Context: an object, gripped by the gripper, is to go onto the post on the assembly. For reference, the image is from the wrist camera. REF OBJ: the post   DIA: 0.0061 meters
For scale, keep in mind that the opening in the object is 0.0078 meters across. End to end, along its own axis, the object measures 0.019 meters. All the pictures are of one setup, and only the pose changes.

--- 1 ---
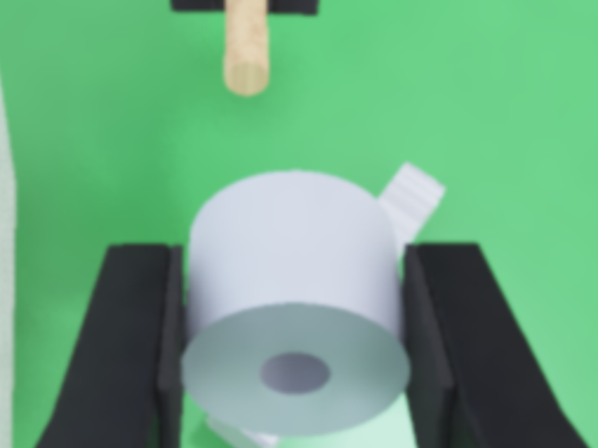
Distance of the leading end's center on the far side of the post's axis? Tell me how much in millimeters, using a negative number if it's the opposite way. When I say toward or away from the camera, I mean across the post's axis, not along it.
2.2
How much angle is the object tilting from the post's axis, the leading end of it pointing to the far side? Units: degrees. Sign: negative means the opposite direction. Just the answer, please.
-2
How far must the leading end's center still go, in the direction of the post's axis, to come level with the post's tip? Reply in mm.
28.5 mm

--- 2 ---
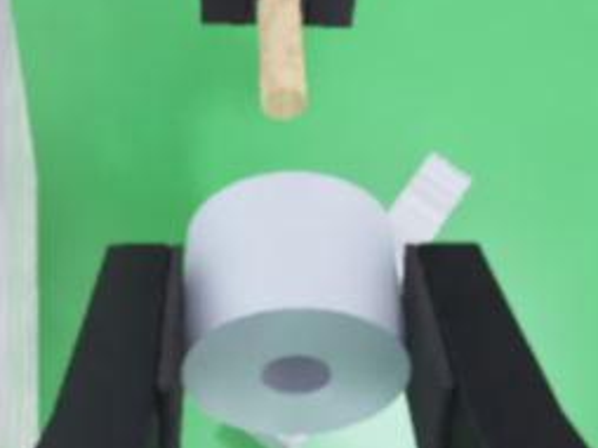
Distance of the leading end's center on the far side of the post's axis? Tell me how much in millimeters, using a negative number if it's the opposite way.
0.0
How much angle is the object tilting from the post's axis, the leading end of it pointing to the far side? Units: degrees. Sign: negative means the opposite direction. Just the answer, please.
0
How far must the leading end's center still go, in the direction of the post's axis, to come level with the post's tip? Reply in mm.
23.4 mm

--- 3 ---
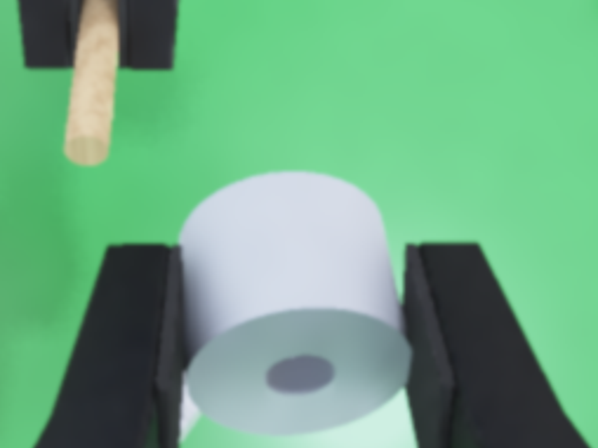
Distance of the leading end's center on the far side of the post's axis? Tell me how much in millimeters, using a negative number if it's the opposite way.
-8.8
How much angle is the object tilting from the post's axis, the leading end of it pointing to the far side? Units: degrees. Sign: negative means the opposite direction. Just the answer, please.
0
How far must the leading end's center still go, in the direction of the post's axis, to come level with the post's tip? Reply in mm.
22.2 mm

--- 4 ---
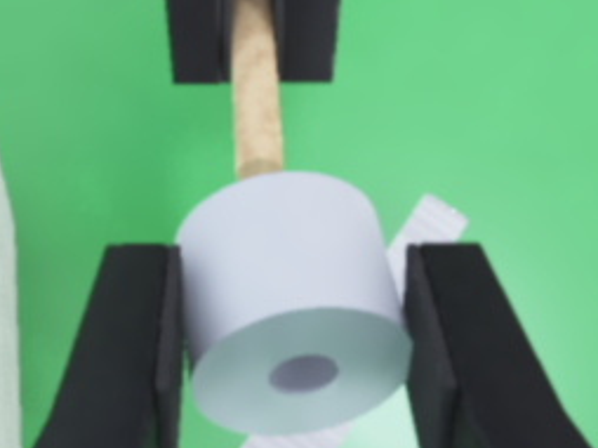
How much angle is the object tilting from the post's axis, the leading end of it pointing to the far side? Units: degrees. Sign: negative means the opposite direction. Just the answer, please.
-1
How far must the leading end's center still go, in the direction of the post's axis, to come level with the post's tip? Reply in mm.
10.6 mm

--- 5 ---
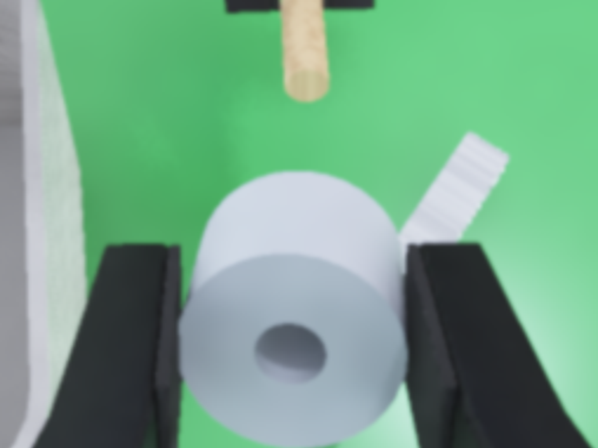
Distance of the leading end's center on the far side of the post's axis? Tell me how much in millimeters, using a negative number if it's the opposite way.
2.9
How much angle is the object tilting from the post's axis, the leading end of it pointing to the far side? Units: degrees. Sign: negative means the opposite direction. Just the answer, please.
21
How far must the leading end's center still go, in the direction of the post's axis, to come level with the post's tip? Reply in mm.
27.8 mm

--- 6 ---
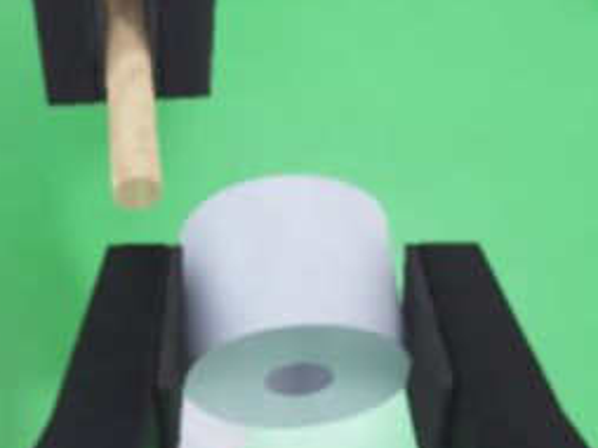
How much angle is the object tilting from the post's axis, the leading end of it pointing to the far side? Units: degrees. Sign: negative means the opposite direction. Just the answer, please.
-7
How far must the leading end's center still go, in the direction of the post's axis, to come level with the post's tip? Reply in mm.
9.1 mm

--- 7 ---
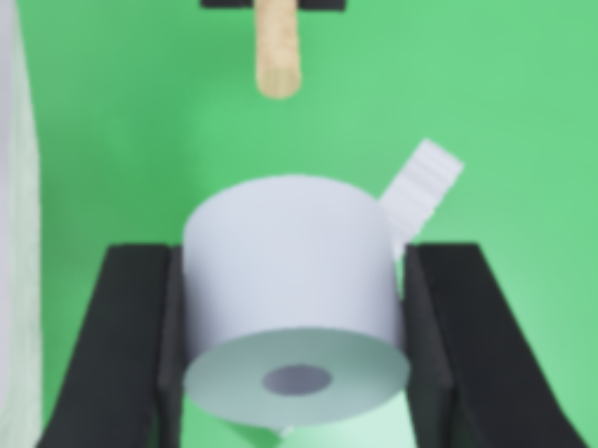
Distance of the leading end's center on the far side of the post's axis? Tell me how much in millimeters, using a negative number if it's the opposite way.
-3.0
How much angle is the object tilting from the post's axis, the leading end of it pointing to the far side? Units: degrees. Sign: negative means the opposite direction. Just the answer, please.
-7
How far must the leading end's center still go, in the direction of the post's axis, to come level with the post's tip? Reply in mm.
29.6 mm

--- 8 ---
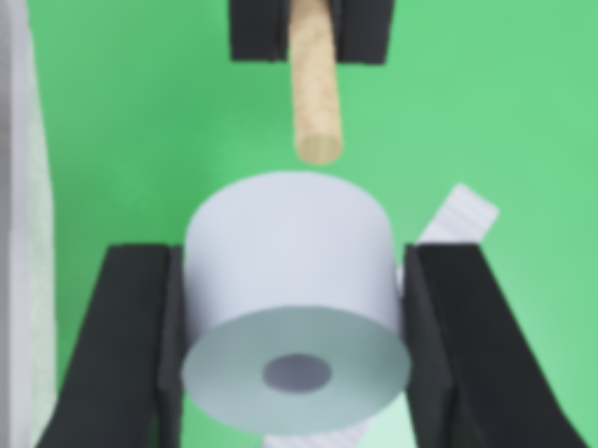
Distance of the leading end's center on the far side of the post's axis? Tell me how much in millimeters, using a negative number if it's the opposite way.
-0.6
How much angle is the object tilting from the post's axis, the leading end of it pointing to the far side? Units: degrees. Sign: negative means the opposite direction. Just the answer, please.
1
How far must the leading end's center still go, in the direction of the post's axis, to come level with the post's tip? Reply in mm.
15.3 mm
